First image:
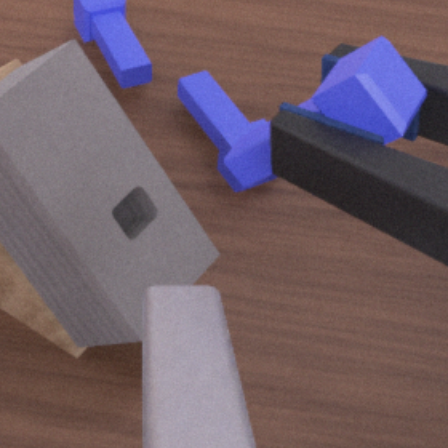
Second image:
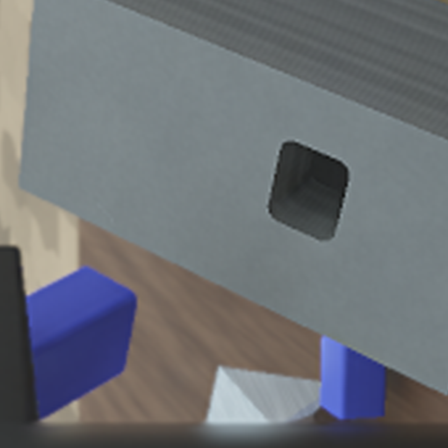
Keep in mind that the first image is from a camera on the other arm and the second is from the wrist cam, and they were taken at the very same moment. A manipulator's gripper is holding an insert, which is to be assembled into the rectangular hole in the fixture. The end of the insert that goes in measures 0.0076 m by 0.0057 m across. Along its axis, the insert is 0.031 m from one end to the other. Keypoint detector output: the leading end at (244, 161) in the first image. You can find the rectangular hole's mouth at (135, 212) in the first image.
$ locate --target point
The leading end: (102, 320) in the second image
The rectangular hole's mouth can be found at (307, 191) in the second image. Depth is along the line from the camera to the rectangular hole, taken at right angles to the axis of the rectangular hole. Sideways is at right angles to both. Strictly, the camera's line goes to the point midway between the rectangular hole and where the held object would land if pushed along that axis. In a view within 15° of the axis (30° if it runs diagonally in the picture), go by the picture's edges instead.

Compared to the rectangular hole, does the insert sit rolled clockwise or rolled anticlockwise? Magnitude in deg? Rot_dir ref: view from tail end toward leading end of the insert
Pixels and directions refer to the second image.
anticlockwise, 3°
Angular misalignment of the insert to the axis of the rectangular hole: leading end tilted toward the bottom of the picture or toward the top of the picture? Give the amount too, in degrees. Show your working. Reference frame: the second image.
Leading end at (102, 320)
10 mm back along its center line: (16, 367)
If it were straight, that would be at (25, 388)
The difference has a component of 21.5 px toward the top of the picture
At about 13.67 px/mm, that's 21.5 / 13.67 = 1.6 mm
Its tail end leans asin(1.6 / 10) = 9° that way, so its leading end points toward the bottom of the picture
=> down, 9°
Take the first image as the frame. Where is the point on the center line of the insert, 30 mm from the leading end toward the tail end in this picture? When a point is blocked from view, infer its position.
(394, 84)
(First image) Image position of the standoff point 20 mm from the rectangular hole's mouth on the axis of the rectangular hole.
(208, 193)
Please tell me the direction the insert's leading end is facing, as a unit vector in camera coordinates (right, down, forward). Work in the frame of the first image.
[-0.62, 0.34, 0.71]
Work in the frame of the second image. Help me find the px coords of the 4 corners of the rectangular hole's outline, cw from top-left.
(282, 136), (352, 166), (332, 246), (265, 216)
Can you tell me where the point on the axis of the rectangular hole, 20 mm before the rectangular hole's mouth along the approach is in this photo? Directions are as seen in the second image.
(187, 304)
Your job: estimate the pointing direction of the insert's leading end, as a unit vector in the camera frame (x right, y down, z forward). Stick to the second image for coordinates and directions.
[0.68, -0.37, 0.63]
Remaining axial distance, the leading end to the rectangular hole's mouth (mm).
28.8 mm
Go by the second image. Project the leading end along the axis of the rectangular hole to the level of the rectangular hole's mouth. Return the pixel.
(286, 155)
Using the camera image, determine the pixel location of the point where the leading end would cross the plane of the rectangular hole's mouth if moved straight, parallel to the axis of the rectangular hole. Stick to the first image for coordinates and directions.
(135, 191)
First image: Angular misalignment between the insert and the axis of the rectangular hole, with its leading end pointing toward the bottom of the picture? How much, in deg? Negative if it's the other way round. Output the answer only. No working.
9
